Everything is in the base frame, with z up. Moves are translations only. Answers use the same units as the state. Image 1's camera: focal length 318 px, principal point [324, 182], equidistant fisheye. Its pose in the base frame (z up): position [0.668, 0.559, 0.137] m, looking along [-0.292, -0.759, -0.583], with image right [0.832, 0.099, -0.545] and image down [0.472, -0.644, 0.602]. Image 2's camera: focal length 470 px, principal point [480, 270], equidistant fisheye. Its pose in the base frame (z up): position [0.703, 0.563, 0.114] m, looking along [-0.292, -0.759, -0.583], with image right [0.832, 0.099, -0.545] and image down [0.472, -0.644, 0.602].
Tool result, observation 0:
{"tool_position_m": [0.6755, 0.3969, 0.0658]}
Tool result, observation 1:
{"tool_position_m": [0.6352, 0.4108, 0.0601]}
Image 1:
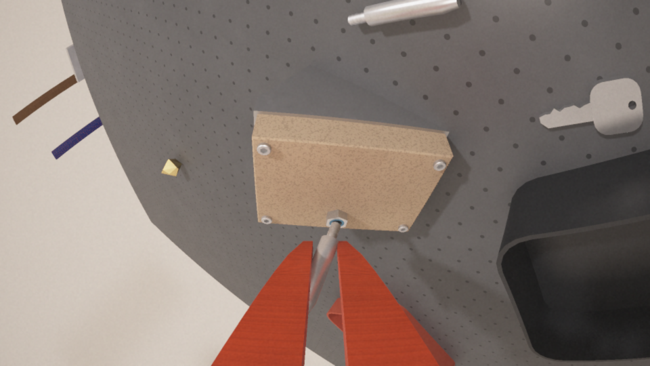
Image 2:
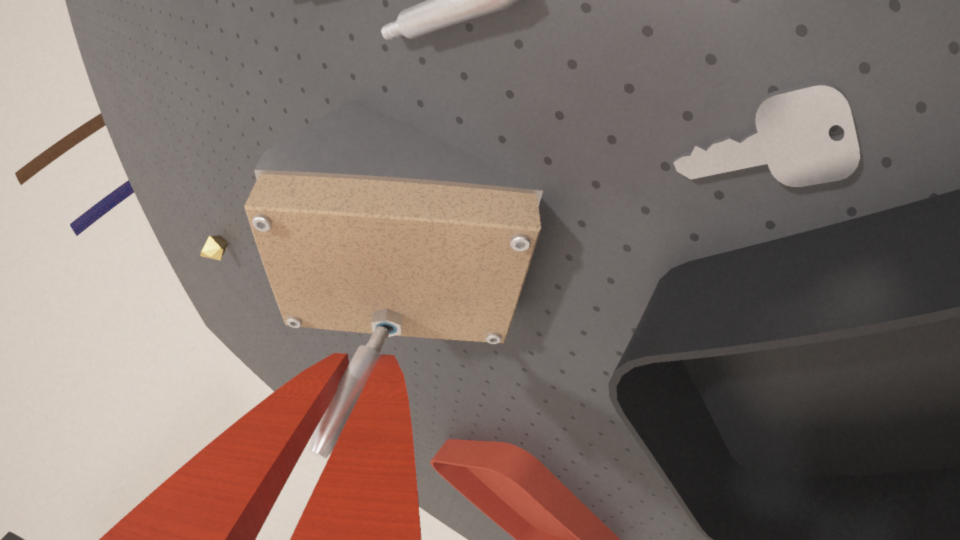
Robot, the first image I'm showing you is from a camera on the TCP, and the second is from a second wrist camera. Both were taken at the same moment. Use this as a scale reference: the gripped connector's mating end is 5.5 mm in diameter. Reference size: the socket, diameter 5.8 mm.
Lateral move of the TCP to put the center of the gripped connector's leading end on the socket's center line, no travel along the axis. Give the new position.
[0.6357, 0.4076, 0.0597]
